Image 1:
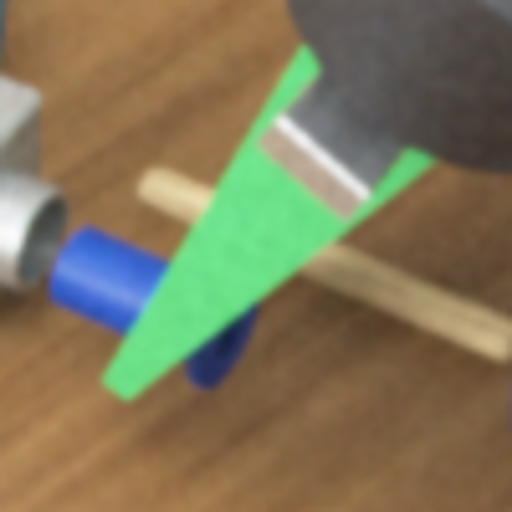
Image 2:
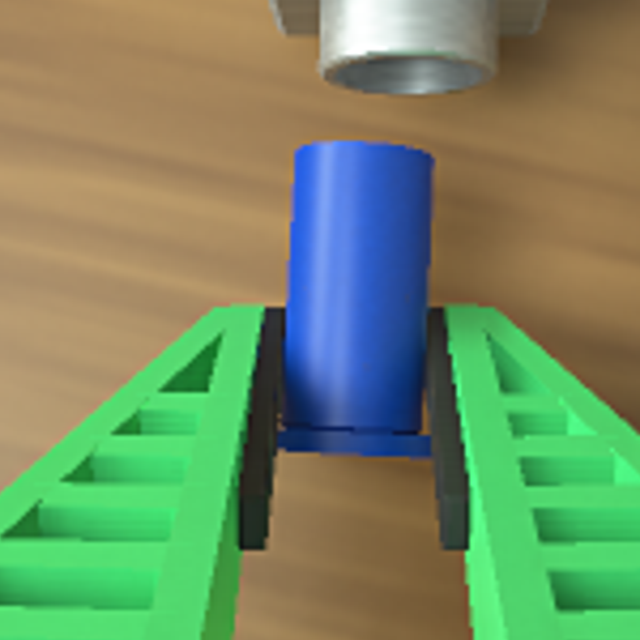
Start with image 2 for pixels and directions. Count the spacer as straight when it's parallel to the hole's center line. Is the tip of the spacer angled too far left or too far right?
Too far right
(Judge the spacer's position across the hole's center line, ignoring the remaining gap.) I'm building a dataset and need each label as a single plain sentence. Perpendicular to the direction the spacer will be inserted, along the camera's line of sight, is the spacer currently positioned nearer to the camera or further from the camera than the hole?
It is positioned nearer to the camera.
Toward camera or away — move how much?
2 mm away from the camera.
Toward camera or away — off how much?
2 mm toward the camera.
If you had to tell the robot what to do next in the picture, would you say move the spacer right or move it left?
I'd say move it right.
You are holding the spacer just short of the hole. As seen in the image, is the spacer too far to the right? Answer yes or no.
No
